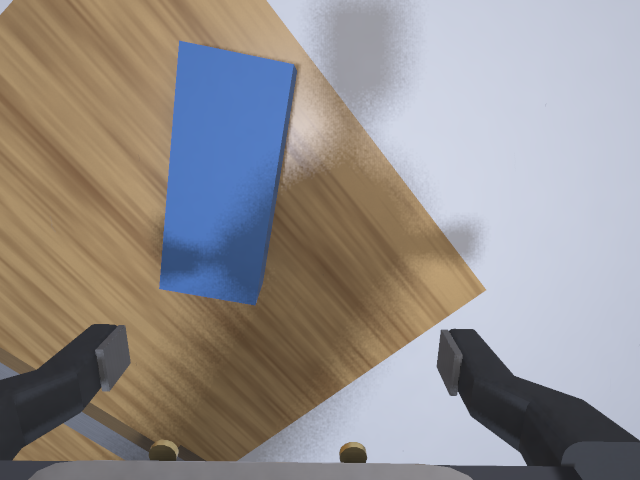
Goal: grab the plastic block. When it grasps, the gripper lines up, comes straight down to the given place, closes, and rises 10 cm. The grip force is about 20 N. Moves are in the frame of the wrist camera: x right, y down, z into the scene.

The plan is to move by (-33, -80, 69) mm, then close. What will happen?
It's held firmly, and lifts cleanly.

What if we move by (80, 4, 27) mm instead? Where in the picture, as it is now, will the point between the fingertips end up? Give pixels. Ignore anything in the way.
(501, 337)

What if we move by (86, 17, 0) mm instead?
(559, 400)
